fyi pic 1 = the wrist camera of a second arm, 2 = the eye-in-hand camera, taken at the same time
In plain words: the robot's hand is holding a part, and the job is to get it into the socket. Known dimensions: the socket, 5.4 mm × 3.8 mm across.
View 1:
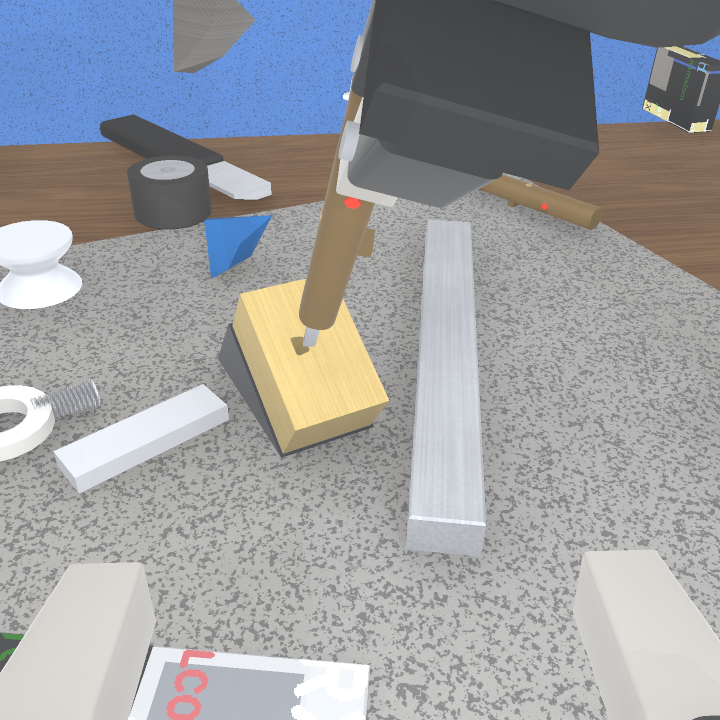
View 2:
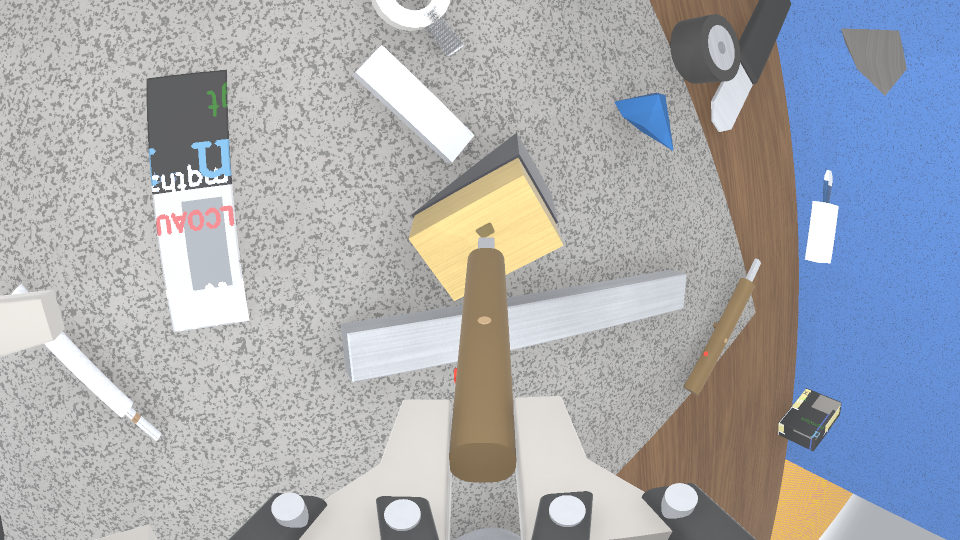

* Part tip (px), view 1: (310, 339)
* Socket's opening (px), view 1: (300, 344)
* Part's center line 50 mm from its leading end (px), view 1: (342, 227)
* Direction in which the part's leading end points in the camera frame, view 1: [-0.19, 0.42, 0.89]
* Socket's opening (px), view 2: (485, 231)
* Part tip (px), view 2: (486, 241)
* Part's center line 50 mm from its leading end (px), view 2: (484, 332)
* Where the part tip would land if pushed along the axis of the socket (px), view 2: (486, 236)
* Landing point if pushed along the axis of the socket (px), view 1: (306, 346)
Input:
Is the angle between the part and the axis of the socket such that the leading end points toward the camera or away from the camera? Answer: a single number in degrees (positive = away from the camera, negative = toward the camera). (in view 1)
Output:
3
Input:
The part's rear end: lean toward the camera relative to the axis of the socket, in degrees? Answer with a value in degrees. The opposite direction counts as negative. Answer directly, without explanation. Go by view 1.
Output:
3
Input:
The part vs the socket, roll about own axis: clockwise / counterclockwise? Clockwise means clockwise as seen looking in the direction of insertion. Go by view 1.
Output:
Clockwise
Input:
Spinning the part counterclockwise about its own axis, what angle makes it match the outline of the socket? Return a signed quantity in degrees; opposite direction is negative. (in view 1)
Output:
30
